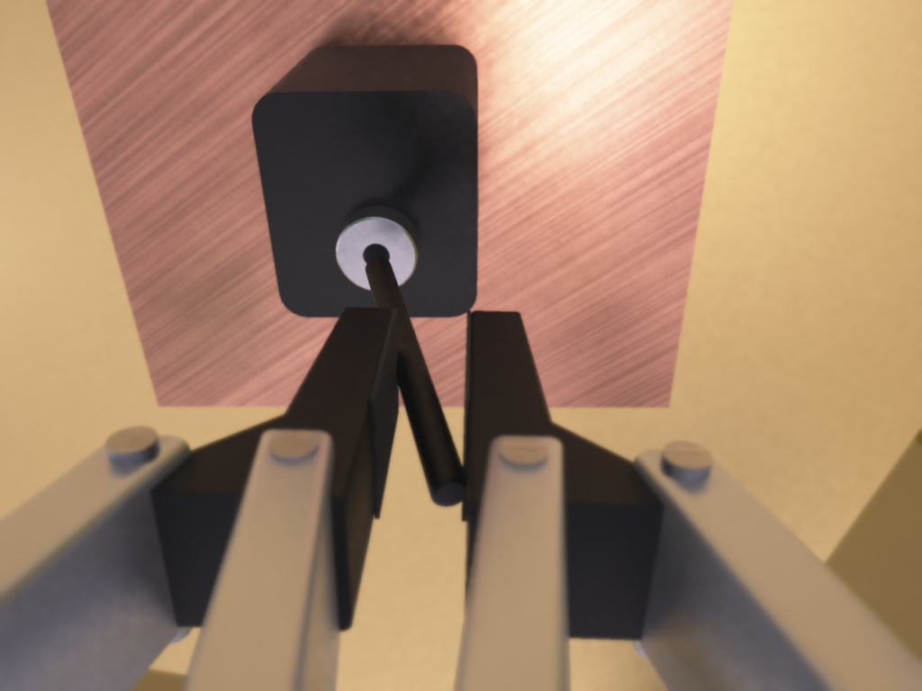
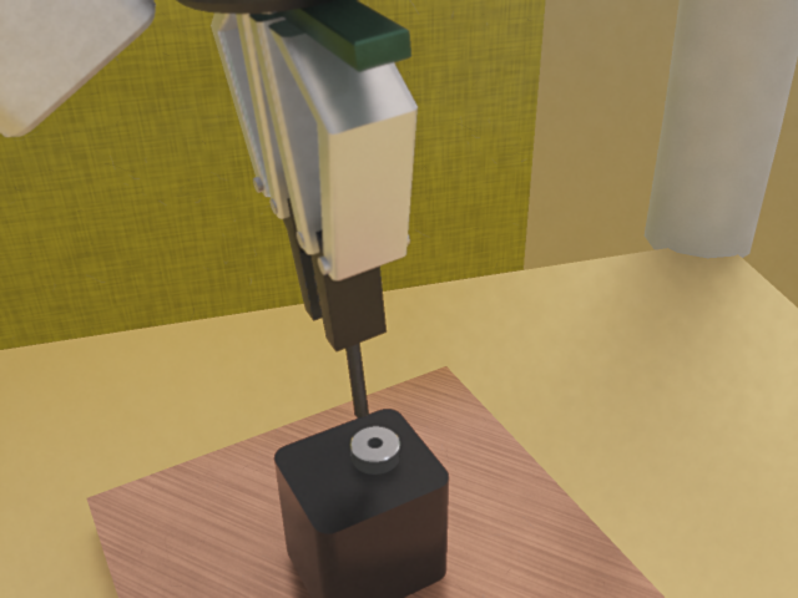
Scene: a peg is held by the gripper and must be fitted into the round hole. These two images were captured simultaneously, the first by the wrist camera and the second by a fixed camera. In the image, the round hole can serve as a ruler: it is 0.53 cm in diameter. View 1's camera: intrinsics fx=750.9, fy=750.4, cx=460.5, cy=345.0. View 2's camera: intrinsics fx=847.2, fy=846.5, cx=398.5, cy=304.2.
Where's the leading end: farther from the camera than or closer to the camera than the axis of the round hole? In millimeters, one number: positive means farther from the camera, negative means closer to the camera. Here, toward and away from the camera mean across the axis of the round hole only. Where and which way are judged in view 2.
0.5
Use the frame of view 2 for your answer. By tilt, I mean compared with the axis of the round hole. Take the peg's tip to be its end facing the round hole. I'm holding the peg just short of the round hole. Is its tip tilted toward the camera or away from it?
Toward the camera.
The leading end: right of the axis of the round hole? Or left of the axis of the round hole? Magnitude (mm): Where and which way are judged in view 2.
left, 3.7 mm
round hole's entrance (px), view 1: [376, 256]
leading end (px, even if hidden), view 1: [378, 267]
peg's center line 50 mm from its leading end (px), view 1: [436, 447]
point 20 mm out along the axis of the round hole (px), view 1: [362, 304]
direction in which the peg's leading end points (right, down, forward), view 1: [-0.24, -0.54, 0.81]
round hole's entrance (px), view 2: [375, 442]
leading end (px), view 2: [362, 415]
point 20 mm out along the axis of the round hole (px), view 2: [373, 396]
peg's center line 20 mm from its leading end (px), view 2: [354, 358]
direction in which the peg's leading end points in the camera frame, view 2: [0.10, 0.93, 0.35]
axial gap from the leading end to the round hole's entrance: 11.9 mm
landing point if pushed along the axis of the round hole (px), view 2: [363, 442]
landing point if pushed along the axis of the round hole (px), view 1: [385, 240]
